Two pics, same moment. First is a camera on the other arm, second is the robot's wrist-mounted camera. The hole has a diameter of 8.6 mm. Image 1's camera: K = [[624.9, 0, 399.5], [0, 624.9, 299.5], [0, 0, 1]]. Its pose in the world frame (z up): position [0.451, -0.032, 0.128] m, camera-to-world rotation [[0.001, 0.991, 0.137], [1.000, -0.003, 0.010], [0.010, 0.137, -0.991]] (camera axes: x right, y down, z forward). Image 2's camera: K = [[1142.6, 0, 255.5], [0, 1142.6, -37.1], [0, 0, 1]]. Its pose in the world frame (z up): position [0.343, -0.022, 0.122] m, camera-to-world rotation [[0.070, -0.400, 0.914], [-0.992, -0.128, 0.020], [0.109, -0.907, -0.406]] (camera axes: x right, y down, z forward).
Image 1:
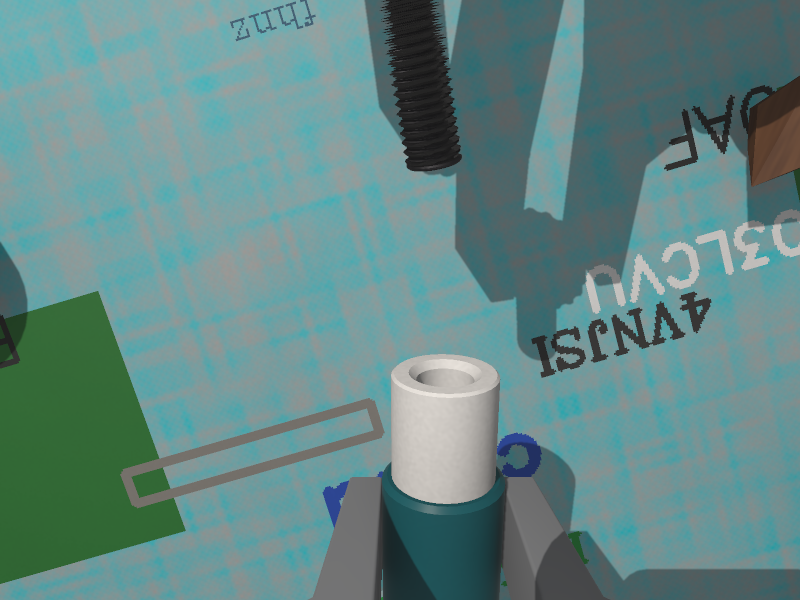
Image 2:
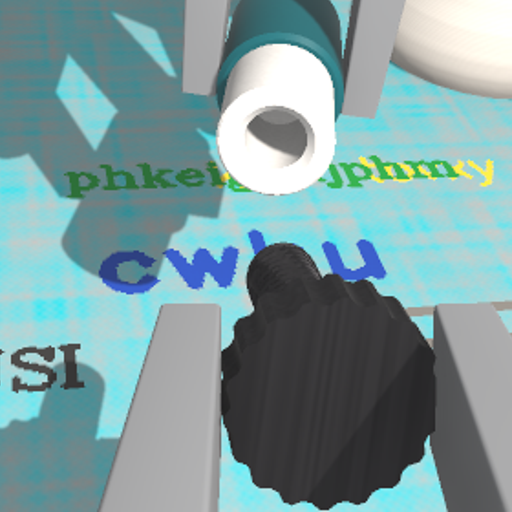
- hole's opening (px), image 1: x=445, y=372
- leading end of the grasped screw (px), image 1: x=434, y=163
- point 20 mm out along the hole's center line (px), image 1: x=448, y=238
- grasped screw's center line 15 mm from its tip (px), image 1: x=416, y=48
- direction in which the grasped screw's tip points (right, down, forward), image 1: [0.18, 0.89, 0.43]
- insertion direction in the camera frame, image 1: [0.00, 0.96, 0.27]
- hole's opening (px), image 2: x=275, y=142
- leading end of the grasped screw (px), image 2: x=280, y=275
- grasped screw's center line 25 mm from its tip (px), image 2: x=327, y=387
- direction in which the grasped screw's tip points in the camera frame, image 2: [-0.14, -0.13, 0.98]
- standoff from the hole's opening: 30.1 mm
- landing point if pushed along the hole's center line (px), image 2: x=288, y=155
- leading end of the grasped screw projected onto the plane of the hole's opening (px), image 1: x=431, y=368

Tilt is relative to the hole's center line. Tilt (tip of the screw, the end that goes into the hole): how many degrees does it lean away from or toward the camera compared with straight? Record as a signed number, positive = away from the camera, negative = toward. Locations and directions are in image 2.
9°

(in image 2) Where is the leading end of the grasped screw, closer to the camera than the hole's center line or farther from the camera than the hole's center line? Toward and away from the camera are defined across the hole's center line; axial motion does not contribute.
farther

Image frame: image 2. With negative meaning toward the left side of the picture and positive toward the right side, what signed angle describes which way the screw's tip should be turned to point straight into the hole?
+11°

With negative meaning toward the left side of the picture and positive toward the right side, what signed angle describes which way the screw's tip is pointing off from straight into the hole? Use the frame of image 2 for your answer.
-11°

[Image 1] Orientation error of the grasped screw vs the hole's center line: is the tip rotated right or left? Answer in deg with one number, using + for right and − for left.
9

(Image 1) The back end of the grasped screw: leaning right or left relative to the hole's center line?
left

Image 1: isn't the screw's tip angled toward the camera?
no

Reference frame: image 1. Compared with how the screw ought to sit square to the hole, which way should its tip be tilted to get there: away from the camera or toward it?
Toward it
